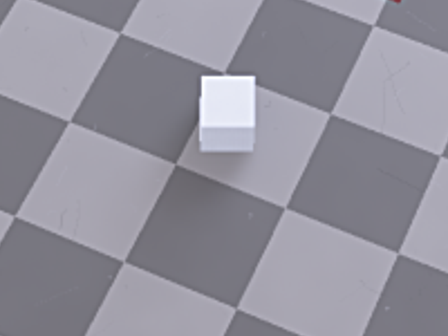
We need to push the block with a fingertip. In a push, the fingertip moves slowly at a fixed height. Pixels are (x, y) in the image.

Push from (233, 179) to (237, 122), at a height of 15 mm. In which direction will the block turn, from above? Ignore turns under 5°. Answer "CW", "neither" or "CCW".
CCW
